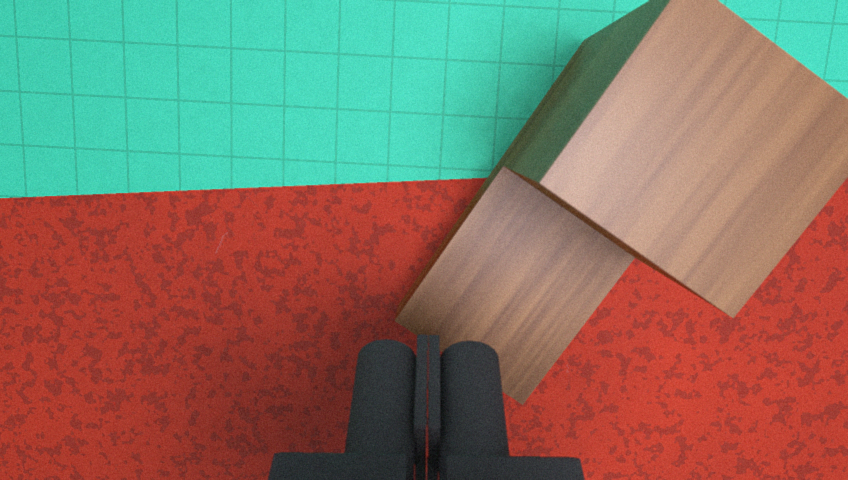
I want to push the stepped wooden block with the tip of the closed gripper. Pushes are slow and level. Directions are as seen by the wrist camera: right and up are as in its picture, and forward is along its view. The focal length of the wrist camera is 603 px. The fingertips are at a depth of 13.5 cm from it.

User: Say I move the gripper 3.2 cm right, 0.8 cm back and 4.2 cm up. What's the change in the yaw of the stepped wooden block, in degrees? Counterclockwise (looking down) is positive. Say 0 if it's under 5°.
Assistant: -9

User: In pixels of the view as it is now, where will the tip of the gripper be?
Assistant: (579, 170)

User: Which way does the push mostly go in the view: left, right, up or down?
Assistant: up

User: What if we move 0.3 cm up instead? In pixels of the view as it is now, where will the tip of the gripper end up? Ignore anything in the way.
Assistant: (428, 349)

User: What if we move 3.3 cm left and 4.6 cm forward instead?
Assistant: (316, 331)

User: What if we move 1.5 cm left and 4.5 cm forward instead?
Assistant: (377, 331)

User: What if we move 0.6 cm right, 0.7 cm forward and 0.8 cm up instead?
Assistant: (455, 320)

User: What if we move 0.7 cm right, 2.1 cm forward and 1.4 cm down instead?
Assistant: (452, 398)

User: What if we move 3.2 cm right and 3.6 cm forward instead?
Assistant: (537, 336)
